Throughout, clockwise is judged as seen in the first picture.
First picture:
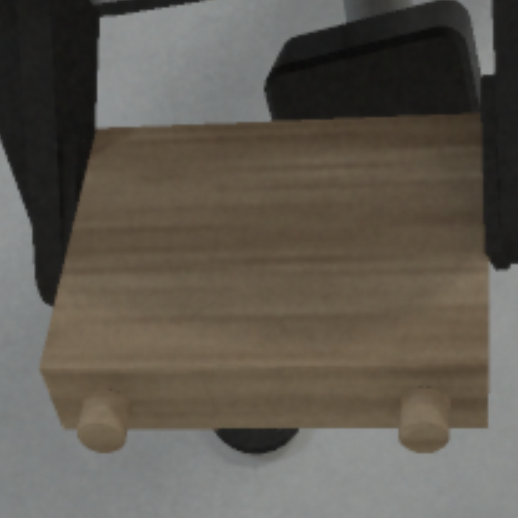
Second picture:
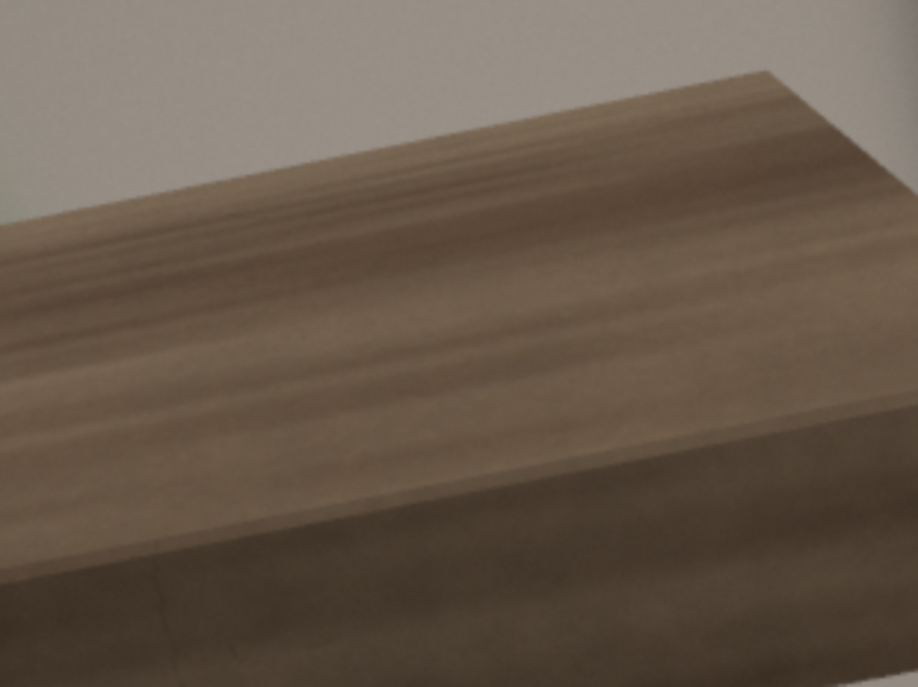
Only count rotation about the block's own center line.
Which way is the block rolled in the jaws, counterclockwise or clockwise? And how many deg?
clockwise, 9°
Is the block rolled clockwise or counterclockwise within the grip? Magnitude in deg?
clockwise, 9°
